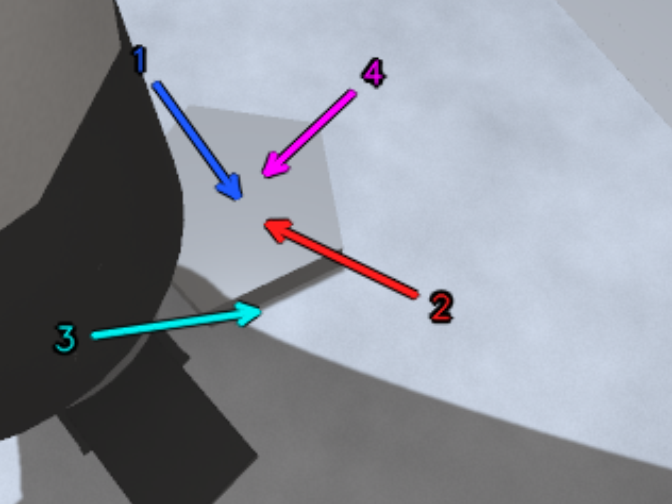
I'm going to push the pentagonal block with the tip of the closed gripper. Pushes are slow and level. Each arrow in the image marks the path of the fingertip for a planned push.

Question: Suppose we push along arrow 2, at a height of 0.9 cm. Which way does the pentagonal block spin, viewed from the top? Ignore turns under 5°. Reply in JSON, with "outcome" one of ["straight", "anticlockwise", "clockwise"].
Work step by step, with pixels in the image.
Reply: The push goes from (414, 294) to (269, 224).
In the image, it goes mostly left.
The center of mass is at (235, 205).
The push's line passes through the center of mass.
Pushing left, through the center of mass, slides it with almost no turn.
Answer: {"outcome": "straight"}
